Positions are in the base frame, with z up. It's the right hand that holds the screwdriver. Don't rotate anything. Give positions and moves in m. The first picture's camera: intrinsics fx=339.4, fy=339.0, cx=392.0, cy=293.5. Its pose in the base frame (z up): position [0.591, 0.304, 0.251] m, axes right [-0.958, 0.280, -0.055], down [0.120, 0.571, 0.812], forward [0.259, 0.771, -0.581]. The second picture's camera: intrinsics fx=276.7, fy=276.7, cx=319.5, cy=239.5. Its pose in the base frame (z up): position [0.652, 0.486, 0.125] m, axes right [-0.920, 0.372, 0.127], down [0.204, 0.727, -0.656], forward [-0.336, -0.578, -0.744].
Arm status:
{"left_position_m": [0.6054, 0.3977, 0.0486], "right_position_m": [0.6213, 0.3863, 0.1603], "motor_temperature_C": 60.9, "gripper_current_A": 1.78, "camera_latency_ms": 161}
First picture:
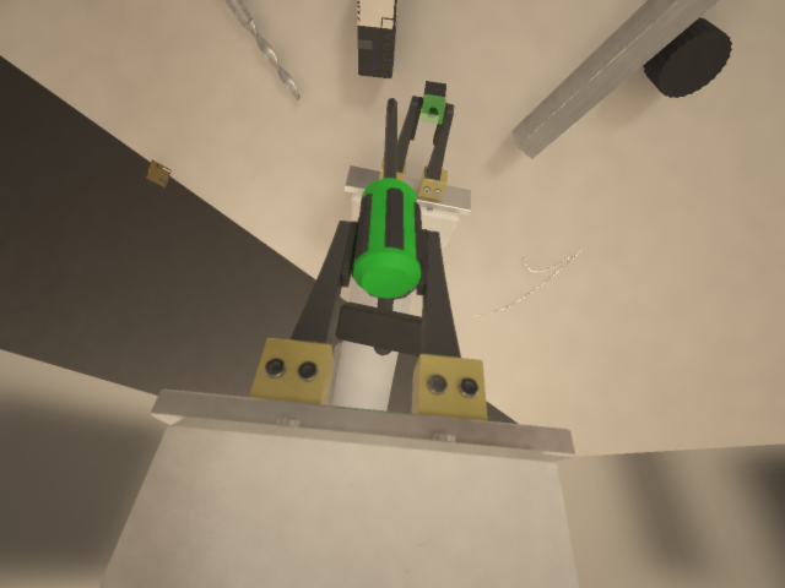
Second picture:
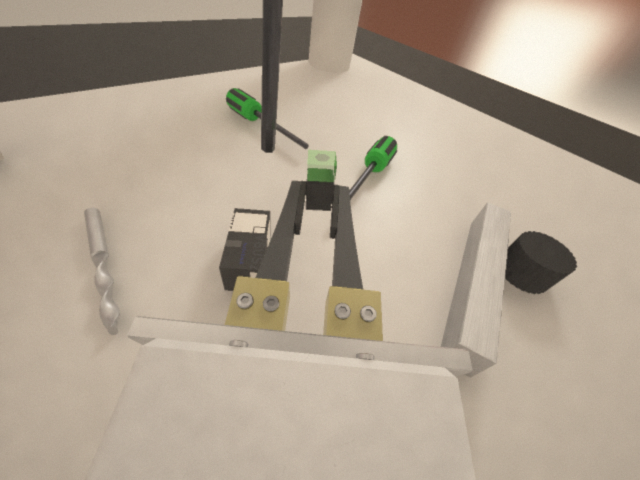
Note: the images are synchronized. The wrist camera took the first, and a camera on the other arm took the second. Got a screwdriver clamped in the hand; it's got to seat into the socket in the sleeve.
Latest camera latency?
161 ms
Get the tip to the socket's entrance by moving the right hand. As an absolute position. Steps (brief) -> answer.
Now at [0.6213, 0.3863, 0.1603]
Move by [-0.0200, 0.0104, 0.0007]
x: 0.6213 - 0.0200 = 0.6013
y: 0.3863 + 0.0104 = 0.3967
z: 0.1603 + 0.0007 = 0.1610
Answer: [0.6013, 0.3967, 0.1610]
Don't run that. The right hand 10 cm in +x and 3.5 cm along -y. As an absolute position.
[0.7213, 0.3513, 0.1603]
